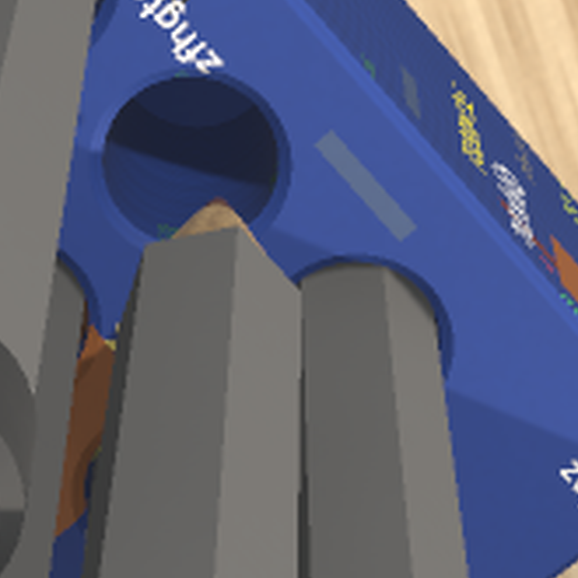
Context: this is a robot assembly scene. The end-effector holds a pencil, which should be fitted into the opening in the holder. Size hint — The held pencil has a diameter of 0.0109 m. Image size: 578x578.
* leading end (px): (218, 205)
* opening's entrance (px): (190, 166)
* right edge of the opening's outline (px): (278, 170)
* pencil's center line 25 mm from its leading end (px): (205, 354)
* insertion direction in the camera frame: [0.00, -0.47, 0.88]
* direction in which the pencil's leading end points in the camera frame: [0.02, -0.47, 0.88]
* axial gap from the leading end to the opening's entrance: 5.1 mm
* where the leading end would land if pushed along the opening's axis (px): (219, 179)

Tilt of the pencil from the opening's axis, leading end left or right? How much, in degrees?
1 degree right

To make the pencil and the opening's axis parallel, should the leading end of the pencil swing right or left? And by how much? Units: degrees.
1 degree left

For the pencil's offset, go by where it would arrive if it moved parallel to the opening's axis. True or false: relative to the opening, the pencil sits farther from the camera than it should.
True

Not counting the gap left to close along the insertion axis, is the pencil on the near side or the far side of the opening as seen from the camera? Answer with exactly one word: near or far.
far
